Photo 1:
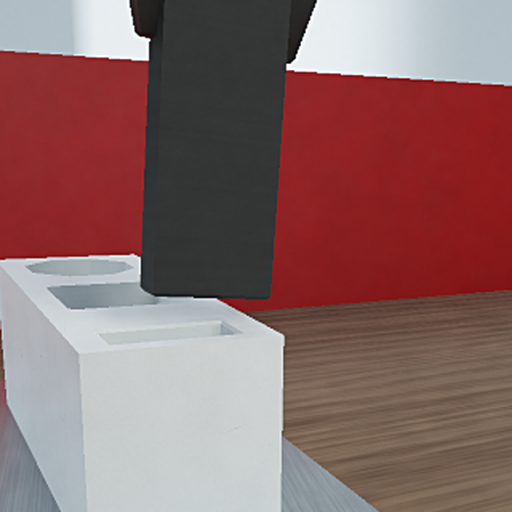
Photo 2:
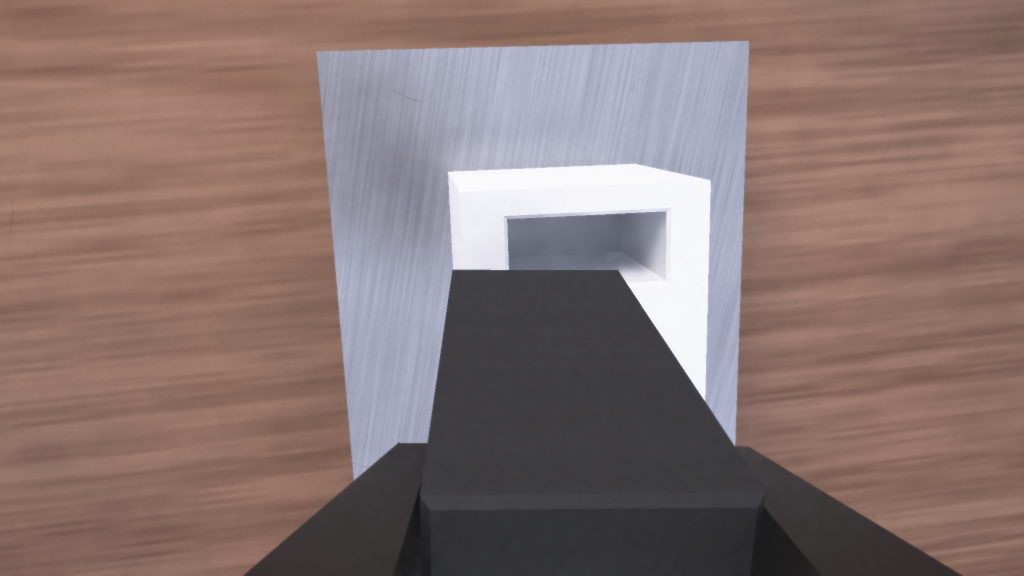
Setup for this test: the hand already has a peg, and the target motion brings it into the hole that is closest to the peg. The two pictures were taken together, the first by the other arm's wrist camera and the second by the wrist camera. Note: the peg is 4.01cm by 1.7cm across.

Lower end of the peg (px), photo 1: (205, 295)
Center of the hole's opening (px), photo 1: (169, 331)
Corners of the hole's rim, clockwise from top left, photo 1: (97, 330), (220, 321), (240, 333), (111, 344)
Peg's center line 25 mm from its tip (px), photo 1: (209, 220)
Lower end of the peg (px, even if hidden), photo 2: (534, 301)
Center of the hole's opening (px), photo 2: (589, 251)
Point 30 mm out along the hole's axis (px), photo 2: (619, 274)
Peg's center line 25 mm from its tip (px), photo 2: (542, 336)
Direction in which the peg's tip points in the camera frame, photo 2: [-0.04, -0.28, 0.96]
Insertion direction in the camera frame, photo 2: [-0.12, -0.22, 0.97]
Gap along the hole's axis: 0.89 cm
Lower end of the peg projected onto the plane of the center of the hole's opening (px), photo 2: (529, 293)
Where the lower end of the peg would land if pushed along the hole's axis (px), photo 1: (205, 321)

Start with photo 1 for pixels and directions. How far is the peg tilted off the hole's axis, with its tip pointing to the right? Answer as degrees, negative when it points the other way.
-4

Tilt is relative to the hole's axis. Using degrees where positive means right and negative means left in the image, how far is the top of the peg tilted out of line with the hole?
4°

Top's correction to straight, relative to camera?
5° toward the camera.

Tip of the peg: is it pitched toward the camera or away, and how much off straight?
Toward, 5°

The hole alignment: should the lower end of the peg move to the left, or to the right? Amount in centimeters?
Left, 1.18 cm

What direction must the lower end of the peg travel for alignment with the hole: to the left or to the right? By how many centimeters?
Left, 1.18 cm

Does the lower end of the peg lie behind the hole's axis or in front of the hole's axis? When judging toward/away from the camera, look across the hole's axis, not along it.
Behind

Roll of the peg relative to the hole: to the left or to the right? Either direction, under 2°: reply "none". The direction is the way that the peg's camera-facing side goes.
Left

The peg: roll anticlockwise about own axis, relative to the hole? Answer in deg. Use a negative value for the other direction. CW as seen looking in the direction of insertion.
-2

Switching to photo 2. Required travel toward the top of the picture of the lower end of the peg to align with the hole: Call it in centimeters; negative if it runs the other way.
+1.08

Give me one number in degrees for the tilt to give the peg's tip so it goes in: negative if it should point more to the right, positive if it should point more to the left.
+5°

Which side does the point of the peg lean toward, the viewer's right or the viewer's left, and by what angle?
The viewer's right, 5°
